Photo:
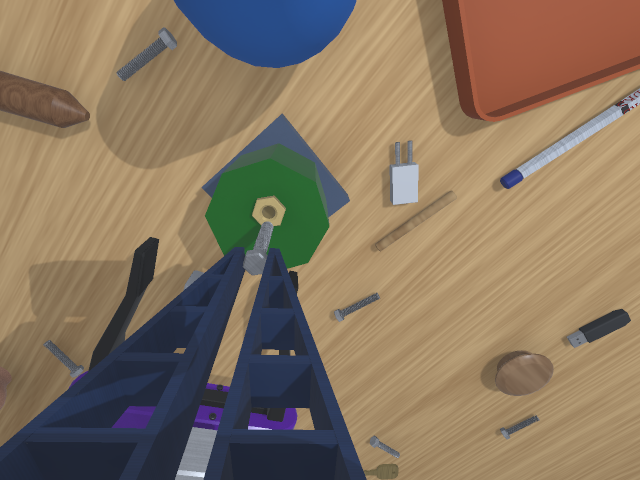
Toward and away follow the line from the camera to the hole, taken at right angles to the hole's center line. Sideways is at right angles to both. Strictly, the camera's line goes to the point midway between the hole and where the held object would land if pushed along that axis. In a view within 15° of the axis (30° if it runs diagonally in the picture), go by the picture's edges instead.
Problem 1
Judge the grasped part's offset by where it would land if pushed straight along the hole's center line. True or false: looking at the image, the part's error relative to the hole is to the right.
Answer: True
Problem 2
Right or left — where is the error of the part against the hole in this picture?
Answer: Right
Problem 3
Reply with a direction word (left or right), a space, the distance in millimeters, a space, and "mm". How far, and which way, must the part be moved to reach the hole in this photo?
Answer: left 2 mm
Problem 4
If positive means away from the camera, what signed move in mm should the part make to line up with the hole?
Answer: -5 mm
